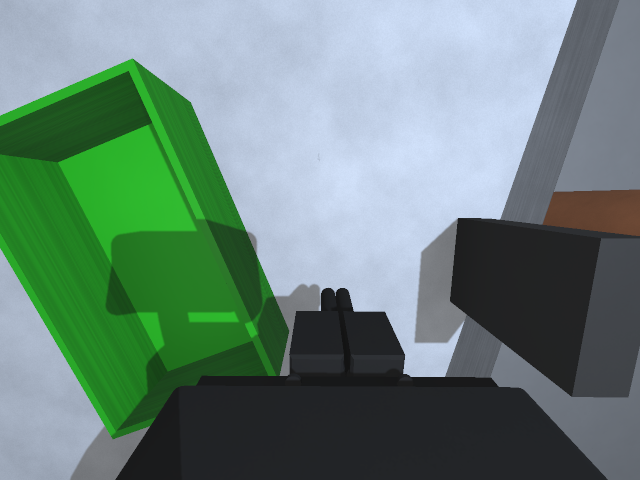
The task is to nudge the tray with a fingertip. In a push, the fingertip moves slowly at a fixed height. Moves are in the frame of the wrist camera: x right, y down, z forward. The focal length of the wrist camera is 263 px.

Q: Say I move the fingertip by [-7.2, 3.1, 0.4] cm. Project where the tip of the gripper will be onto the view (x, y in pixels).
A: [211, 352]

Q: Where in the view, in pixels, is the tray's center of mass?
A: [161, 255]

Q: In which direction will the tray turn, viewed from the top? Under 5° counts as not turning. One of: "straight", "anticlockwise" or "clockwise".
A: clockwise
